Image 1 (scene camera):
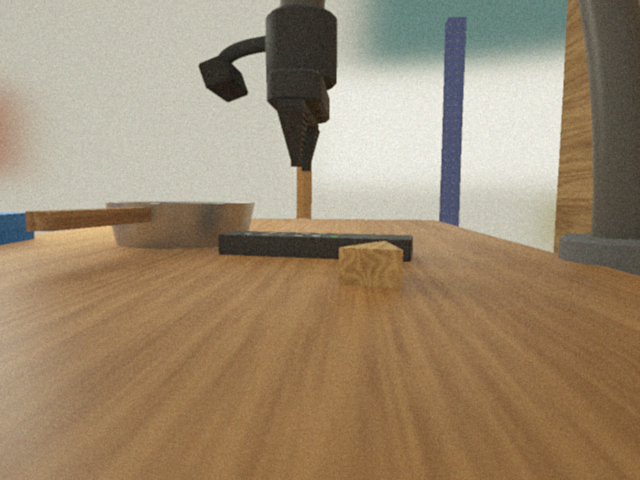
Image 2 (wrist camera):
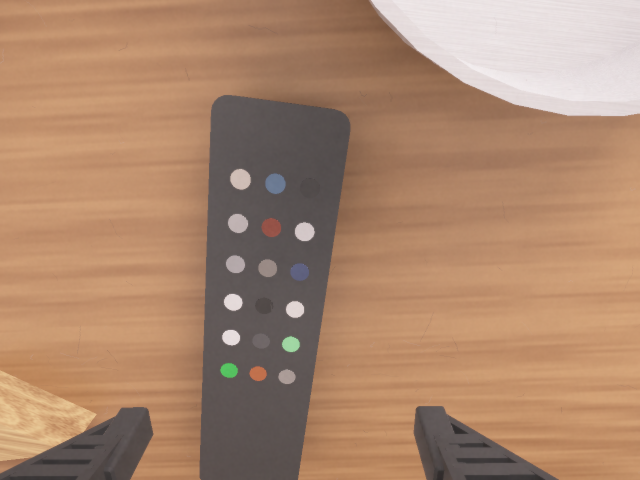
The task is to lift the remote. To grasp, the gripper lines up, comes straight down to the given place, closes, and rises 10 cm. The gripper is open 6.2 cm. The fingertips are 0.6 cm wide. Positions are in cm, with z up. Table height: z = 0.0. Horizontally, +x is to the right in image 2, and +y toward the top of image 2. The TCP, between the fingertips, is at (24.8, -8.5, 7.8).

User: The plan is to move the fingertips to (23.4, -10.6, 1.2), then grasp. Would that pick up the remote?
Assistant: Yes.

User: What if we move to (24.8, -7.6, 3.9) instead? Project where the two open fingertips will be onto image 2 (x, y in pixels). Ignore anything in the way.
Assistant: (198, 305) and (389, 303)

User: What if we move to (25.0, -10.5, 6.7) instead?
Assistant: (186, 446) and (407, 445)

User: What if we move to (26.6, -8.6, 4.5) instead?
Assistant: (253, 341) and (448, 340)

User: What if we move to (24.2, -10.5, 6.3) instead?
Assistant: (163, 435) and (376, 434)
